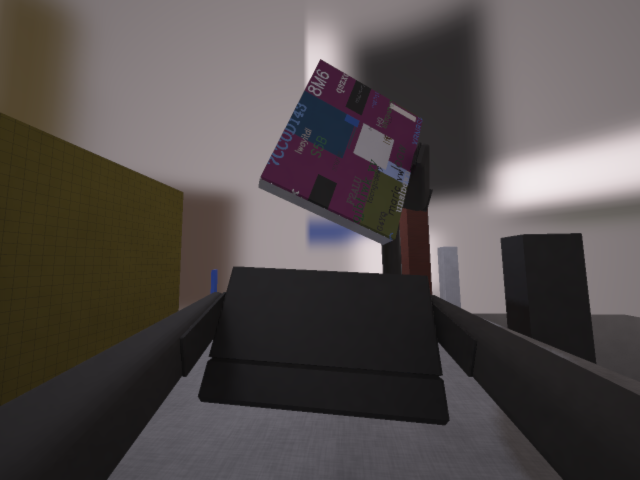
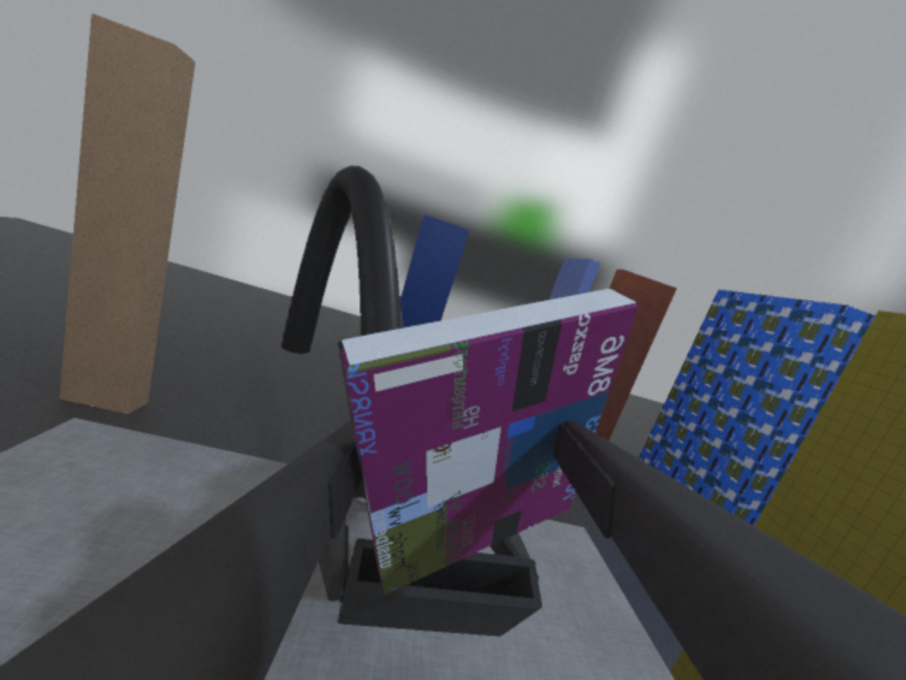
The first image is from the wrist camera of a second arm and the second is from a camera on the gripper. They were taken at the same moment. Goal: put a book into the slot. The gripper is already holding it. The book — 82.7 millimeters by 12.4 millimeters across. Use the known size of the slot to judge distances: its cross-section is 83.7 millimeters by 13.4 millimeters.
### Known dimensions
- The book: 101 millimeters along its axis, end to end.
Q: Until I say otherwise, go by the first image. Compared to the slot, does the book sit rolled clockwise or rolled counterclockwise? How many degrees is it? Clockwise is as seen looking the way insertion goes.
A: 23 degrees counterclockwise
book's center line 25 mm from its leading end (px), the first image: (339, 180)
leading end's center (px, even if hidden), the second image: (479, 534)
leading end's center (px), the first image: (327, 214)
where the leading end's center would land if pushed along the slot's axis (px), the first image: (322, 277)
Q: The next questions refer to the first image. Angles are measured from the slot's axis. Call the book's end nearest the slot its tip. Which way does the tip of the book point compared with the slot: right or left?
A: Left
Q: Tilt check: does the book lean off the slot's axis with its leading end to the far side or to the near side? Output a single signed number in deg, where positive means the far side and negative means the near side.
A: +7
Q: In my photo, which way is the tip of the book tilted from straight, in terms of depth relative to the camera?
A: Away from the camera
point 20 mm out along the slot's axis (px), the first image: (329, 244)
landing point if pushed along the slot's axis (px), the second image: (454, 568)
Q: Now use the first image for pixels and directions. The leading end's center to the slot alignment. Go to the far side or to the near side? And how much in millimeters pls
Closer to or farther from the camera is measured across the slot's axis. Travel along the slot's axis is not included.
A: 2 mm to the far side
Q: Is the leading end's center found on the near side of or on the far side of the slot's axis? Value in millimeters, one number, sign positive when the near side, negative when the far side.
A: +2
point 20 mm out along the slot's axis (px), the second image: (461, 557)
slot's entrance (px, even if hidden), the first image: (327, 279)
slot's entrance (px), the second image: (449, 573)
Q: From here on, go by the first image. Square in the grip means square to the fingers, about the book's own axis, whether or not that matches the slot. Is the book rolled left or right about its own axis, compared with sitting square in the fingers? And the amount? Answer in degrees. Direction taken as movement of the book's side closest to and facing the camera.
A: 23 degrees right
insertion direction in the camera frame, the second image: [-0.27, 0.75, 0.60]
